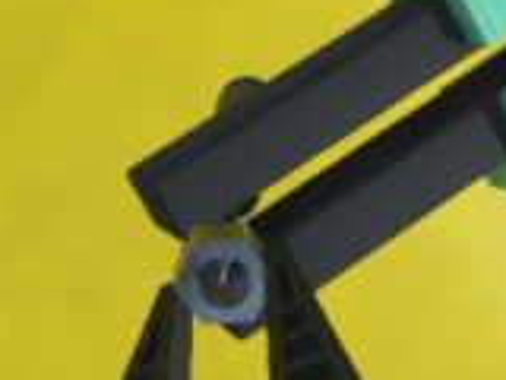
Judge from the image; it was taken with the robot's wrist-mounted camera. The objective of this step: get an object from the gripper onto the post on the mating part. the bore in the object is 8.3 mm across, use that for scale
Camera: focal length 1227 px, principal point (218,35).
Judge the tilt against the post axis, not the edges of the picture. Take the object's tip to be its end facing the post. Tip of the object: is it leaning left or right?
Left.
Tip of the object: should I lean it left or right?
Right.
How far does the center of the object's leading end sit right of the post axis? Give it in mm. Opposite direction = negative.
3.1
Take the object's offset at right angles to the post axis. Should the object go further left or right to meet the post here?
left
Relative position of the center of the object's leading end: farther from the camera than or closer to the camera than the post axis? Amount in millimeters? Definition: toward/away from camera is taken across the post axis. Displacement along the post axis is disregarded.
Closer, 4.3 mm
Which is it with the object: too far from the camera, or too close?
Too close to the camera, 4.3 mm.
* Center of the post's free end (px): (198,275)
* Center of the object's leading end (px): (223,262)
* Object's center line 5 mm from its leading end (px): (223,277)
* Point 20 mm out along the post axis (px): (178,345)
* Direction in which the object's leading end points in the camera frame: [0.01, -0.27, 0.96]
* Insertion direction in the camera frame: [0.13, -0.29, 0.95]
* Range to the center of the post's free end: 19.0 cm
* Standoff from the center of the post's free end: 1.7 mm
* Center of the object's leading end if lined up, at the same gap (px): (197,281)
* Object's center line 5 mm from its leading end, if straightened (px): (219,277)
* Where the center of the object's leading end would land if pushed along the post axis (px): (225,256)
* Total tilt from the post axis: 7°
